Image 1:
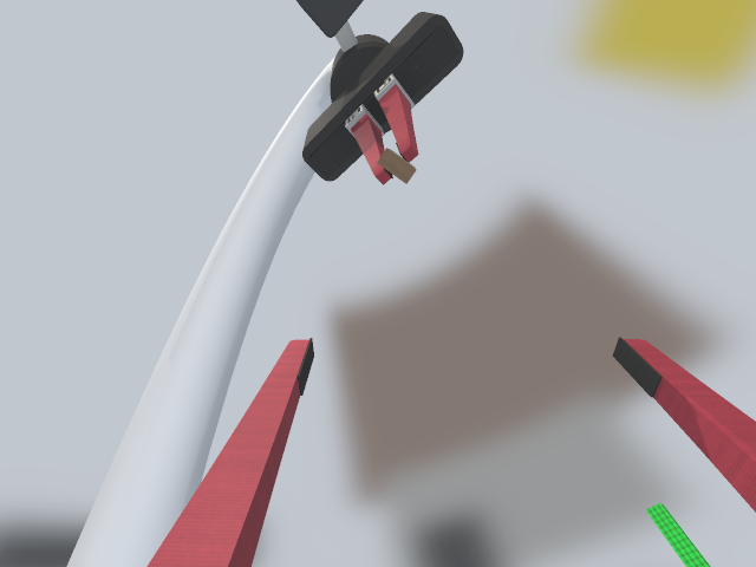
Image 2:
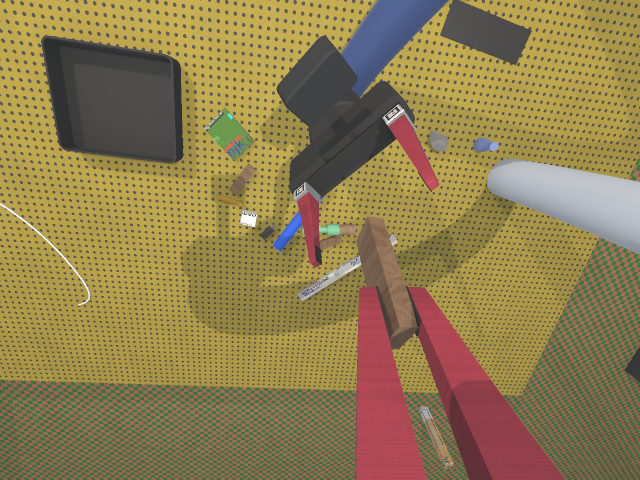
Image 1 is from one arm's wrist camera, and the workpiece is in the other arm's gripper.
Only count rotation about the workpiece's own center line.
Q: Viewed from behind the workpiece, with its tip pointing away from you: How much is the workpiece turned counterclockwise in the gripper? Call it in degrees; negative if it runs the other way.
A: -15.6
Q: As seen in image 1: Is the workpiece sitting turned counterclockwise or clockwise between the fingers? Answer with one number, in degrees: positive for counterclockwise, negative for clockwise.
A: 15.6
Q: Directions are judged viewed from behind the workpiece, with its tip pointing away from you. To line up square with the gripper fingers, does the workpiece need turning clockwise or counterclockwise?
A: Counterclockwise
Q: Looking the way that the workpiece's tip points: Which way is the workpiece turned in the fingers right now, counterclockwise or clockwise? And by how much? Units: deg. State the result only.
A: Clockwise, 15.6 deg
